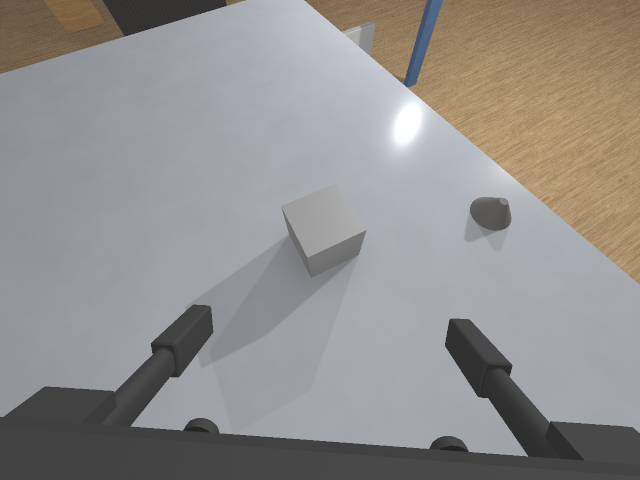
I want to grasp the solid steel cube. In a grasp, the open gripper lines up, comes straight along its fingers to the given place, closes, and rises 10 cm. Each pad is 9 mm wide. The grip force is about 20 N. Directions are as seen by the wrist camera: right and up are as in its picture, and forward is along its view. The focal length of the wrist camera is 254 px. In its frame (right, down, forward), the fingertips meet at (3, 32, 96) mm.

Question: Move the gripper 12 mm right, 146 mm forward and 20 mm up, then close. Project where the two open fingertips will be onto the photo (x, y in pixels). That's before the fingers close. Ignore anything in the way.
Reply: (289, 250) and (381, 254)

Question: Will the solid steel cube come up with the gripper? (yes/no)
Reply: no

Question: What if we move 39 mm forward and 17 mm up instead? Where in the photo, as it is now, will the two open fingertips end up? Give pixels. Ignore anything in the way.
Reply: (243, 264) and (409, 271)

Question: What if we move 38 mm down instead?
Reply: (212, 419) and (446, 436)

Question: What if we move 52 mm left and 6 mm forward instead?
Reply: (92, 314) and (307, 326)

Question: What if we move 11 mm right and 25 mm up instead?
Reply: (242, 254) and (476, 264)
